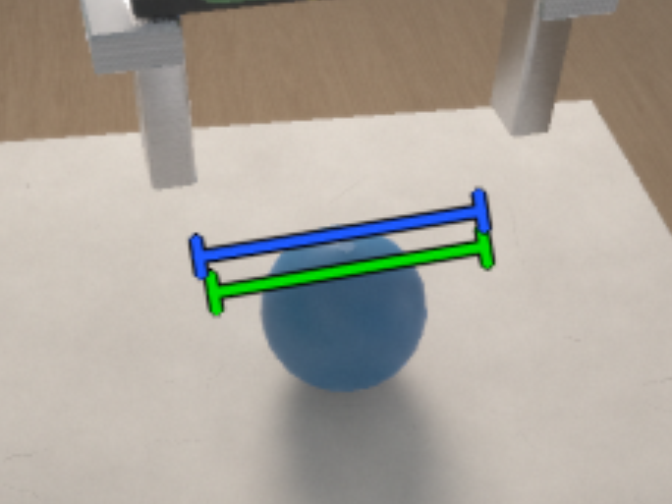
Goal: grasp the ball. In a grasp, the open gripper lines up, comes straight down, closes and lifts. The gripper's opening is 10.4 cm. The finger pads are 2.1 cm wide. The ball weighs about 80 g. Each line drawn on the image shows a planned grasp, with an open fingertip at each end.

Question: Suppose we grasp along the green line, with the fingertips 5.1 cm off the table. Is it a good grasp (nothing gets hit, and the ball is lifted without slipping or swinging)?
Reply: No
